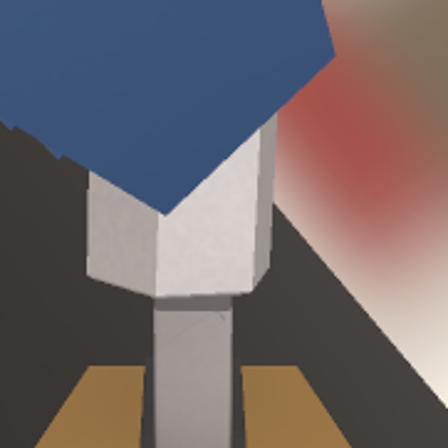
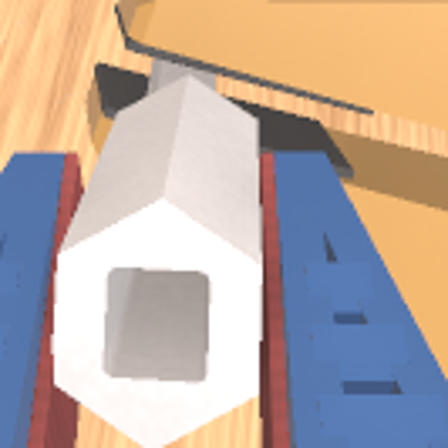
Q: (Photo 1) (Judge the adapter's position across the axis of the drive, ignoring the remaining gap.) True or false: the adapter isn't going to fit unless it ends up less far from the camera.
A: False
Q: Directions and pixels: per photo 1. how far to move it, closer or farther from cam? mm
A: farther, 1.3 mm
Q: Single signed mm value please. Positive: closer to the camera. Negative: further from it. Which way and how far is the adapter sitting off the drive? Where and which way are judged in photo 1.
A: 1.3
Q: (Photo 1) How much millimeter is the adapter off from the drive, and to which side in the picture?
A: 1.1 mm to the left
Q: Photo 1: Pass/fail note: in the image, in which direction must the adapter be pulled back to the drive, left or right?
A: Right
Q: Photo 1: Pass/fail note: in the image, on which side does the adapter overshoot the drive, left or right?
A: Left
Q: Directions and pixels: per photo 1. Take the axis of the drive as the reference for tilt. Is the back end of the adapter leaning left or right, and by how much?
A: Right, 2°
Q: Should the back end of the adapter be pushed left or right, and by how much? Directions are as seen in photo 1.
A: Left, 2°
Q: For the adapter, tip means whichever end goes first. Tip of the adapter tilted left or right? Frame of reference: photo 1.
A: Left
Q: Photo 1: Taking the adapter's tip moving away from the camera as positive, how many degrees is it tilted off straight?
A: -3°
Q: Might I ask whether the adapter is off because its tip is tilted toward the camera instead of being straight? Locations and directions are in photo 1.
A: Yes
